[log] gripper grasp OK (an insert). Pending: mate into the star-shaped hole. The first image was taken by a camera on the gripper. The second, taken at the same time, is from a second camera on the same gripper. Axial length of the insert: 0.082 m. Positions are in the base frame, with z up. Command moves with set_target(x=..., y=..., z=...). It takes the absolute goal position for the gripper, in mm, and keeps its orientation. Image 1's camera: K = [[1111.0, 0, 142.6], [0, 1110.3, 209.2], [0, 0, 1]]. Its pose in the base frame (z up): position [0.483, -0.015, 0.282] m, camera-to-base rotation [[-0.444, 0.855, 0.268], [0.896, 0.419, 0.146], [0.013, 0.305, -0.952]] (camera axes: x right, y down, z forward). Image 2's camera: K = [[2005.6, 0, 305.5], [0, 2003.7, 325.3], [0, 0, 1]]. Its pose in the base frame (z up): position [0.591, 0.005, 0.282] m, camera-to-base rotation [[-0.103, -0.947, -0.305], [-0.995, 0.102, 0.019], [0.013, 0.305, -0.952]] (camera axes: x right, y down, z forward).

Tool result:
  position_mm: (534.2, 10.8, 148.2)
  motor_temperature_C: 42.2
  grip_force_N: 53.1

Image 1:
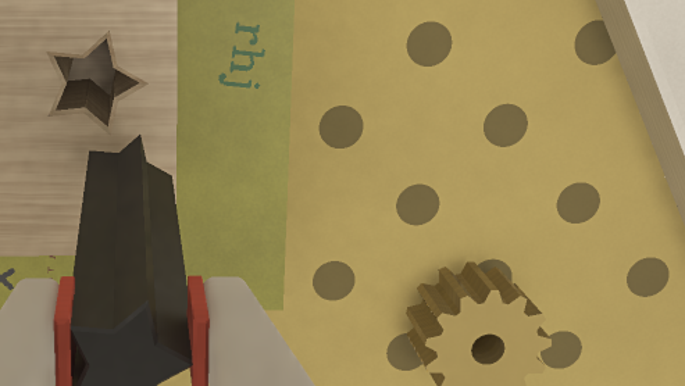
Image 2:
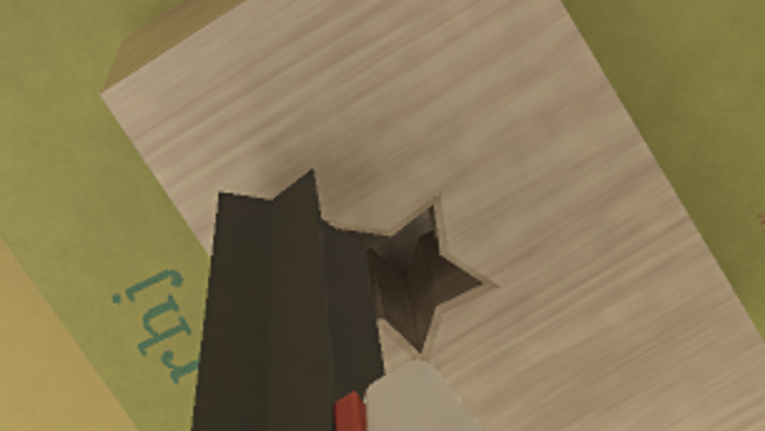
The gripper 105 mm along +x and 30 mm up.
set_target(x=639.2, y=10.8, z=178.2)

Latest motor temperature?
42.2 C
